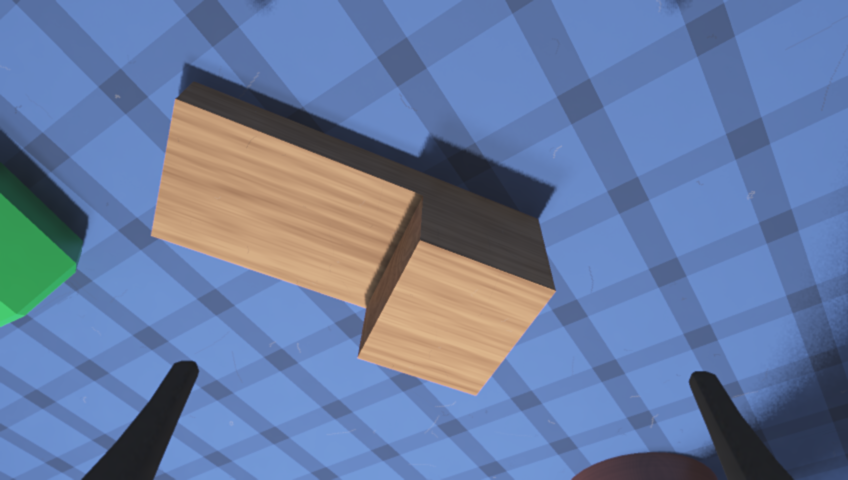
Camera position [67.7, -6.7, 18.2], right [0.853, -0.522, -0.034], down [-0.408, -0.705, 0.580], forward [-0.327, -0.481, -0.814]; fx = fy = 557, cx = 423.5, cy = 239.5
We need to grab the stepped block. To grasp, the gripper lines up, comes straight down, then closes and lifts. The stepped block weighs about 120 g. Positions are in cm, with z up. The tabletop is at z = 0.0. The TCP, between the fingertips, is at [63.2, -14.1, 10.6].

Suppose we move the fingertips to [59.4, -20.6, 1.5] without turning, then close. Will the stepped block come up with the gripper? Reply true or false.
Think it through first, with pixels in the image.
Open fingertips: [324, 323] and [564, 327]
Their height above the table: 1.5 cm
Way in: clear.
The fingers overlap it by 2.7 cm from their tips.
They meet a corner or a slope.
That's too steep for friction to hold.
Answer: false

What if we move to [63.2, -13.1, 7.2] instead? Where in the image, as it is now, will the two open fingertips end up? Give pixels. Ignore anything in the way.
[220, 236] and [627, 241]

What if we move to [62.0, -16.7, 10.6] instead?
[239, 451] and [667, 462]

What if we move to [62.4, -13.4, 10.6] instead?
[145, 359] and [638, 370]

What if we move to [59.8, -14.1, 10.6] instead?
[88, 417] and [532, 428]
